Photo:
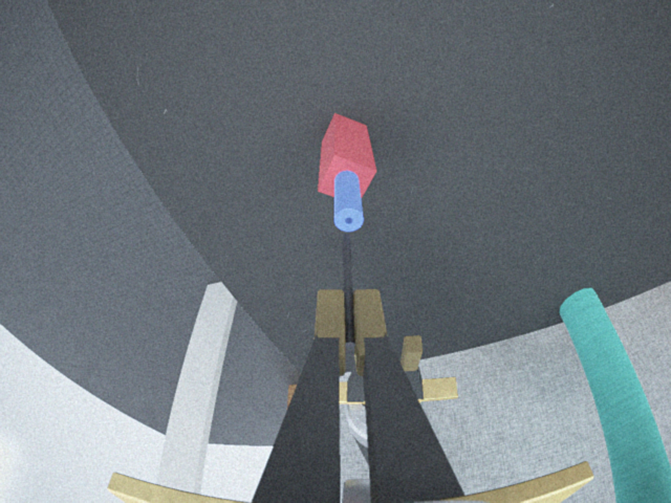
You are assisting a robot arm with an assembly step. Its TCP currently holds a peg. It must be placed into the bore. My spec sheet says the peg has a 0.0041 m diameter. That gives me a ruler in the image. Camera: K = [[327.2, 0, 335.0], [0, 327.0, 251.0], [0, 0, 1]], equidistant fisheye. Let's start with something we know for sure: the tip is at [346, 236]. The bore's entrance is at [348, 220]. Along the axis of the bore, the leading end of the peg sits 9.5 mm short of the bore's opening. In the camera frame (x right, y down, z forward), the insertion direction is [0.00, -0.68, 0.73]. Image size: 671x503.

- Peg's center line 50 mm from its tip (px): [349, 319]
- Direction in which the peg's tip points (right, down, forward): [0.00, -0.68, 0.73]
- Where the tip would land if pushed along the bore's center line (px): [345, 224]
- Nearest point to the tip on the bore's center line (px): [349, 232]
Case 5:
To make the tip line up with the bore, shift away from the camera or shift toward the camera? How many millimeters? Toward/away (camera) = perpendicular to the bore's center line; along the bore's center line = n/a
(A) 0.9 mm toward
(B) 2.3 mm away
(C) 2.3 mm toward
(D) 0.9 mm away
C
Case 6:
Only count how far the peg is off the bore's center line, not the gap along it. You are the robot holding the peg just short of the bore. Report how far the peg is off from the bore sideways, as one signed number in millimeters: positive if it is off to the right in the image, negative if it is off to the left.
-1.7 mm
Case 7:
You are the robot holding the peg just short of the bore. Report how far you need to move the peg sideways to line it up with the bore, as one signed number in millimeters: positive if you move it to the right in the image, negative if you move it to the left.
+1.7 mm
